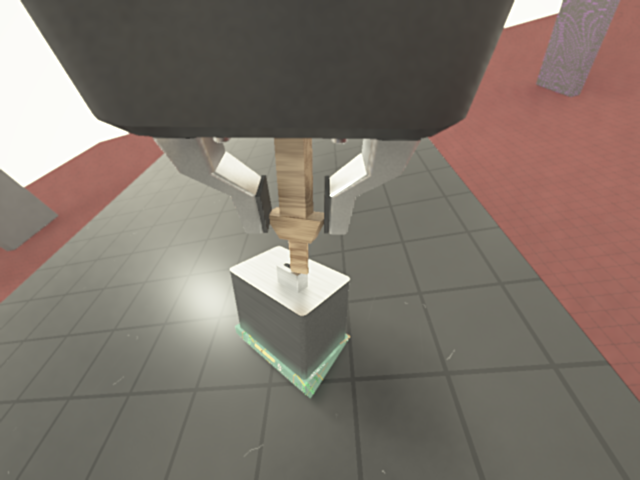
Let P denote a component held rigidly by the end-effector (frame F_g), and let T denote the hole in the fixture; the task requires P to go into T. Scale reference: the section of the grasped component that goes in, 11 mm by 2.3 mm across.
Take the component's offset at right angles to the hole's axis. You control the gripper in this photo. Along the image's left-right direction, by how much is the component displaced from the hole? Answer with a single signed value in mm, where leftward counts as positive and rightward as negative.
-4.4 mm
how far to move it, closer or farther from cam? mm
farther, 5.9 mm
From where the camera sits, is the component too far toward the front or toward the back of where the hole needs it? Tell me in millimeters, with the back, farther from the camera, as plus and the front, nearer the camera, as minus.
-5.9 mm
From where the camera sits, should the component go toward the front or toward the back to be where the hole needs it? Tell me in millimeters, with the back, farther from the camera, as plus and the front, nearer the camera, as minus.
+5.9 mm
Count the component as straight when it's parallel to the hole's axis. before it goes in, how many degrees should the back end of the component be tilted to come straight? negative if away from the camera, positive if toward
+2°
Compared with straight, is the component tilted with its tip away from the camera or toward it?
It's tilted with its tip toward the camera.
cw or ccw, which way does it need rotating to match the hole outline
cw
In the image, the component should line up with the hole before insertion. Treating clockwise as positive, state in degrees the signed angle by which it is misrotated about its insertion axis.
-19°
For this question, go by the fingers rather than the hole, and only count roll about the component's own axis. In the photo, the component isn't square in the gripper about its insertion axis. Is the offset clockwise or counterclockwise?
Clockwise
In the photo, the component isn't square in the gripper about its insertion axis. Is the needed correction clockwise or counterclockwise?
Counterclockwise
